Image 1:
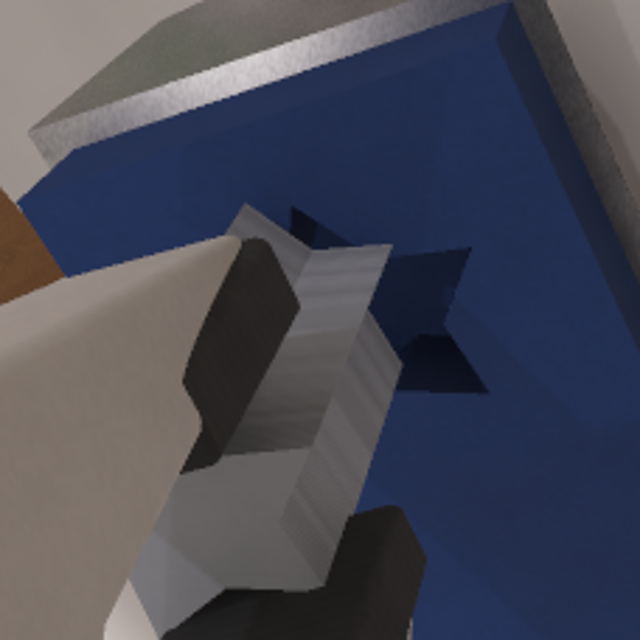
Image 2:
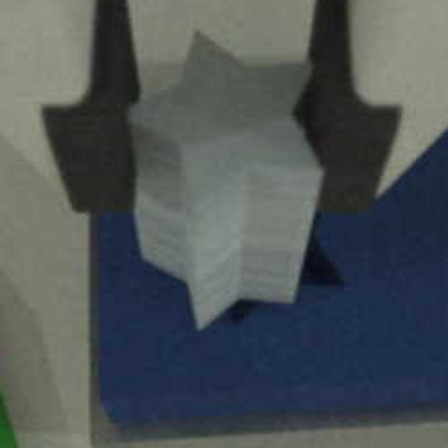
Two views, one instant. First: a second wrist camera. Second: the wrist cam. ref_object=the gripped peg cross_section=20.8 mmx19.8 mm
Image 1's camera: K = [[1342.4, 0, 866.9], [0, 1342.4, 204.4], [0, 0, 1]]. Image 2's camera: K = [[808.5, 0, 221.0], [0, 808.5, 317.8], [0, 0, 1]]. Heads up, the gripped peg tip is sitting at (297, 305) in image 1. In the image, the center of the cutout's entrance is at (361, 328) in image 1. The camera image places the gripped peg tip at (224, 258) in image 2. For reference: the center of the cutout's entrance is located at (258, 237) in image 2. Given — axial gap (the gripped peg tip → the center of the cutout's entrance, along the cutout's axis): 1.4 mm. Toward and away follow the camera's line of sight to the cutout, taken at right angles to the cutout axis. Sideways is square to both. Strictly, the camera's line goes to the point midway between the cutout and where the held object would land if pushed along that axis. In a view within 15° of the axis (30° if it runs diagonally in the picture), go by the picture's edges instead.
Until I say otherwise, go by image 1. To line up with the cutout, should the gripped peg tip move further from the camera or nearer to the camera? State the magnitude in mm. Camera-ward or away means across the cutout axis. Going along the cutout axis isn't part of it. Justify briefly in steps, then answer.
Image 1: tip at (297, 305), cutout at (361, 328)
Image 2: tip at (224, 258), cutout at (258, 237)
Let g be the gap along the axis, d the offset away from image 1's camera, and s the offset to the right in image 1
s ≈ -6.0 mm
In image 1 it looks 0.1 mm out along the axis: 0.54 g + 0.84 d + 0.03 s = 0.1
In image 2 it looks -3.2 mm out along the axis: 0.45 g - 0.55 d + 0.7 s = -3.2
Solving: g = 1.5 mm, d = -0.6 mm
Final answer: further, 0.6 mm
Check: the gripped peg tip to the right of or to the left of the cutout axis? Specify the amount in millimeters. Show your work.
Tip at (297, 305), cutout at (361, 328)
Gap along the axis ≈ 1.4 mm
Pushed straight in, it lands at (301, 298)
Its miss has a component of 67.0 px to the left
Scale that way ≈ 11.25 px/mm
Offset = 67.0 / 11.25 = 6.0 mm
Final answer: left, 6.0 mm
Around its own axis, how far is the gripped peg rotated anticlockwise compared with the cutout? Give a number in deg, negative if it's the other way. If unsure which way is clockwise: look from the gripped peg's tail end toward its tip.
-4
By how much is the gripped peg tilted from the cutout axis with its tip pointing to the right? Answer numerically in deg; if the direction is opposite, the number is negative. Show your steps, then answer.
Tip at (297, 305)
30 mm back along its center line: (195, 510)
If it were straight, that would be at (187, 509)
The difference has a component of 8.3 px to the right
At about 14.86 px/mm, that's 8.3 / 14.86 = 0.6 mm
Its tail end leans asin(0.6 / 30) = 1° that way, so its tip points to the left
Final answer: -1
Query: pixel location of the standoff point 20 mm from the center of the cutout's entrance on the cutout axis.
(306, 452)
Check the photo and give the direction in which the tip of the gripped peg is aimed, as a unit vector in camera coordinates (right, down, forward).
[-0.14, -0.42, 0.90]
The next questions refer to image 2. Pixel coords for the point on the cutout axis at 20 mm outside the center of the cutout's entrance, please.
(265, 157)
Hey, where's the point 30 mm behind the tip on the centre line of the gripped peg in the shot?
(228, 123)
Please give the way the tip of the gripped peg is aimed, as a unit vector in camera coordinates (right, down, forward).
[-0.01, 0.37, 0.93]
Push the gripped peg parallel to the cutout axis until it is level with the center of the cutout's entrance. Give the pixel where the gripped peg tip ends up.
(224, 262)
